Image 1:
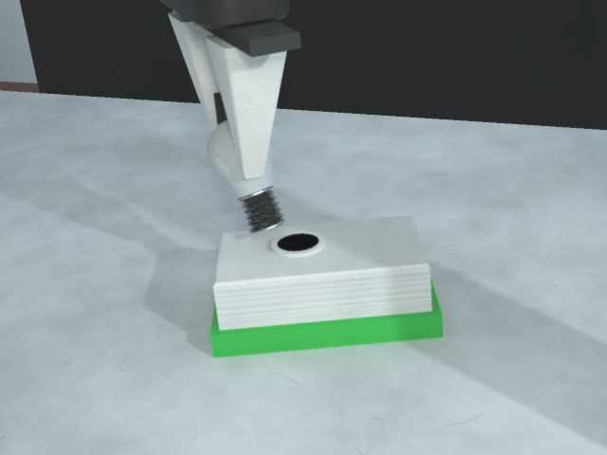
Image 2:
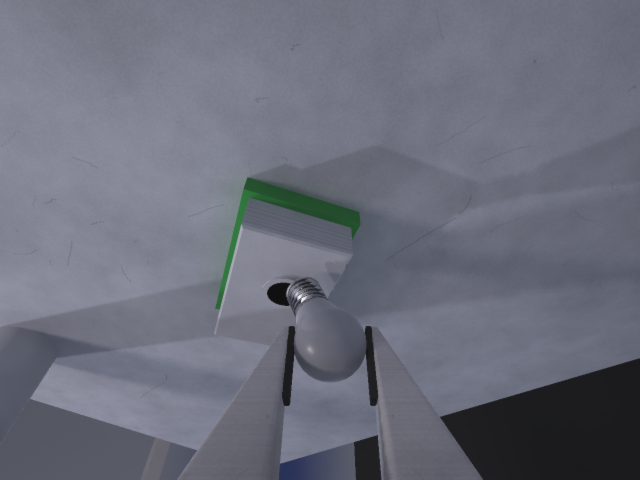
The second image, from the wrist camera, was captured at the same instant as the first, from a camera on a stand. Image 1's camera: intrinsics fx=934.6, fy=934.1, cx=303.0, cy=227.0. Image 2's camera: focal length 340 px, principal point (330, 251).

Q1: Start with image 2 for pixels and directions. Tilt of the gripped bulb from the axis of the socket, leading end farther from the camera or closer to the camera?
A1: Farther

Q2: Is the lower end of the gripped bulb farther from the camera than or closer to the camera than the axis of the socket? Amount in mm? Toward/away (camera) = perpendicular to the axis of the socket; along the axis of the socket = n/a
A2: 10.5 mm closer

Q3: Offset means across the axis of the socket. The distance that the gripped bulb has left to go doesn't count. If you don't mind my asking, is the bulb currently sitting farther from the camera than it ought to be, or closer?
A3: closer

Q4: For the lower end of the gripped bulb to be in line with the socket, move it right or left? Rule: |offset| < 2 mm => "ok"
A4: Left
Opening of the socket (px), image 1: (298, 242)
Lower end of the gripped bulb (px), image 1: (268, 228)
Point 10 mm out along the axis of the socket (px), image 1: (295, 220)
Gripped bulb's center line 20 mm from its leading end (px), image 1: (252, 185)
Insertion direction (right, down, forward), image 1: [0.09, 0.91, 0.40]
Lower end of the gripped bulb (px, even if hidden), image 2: (302, 290)
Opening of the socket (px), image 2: (284, 294)
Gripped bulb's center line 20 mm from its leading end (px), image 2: (316, 318)
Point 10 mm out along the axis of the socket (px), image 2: (282, 310)
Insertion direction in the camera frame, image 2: [0.00, -0.68, 0.74]
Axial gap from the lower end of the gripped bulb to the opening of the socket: 5.2 mm
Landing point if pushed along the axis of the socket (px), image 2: (303, 282)
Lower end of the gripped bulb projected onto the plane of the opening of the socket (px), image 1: (270, 239)

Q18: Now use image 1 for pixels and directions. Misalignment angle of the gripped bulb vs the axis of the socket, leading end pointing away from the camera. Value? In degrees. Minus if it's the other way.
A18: -19
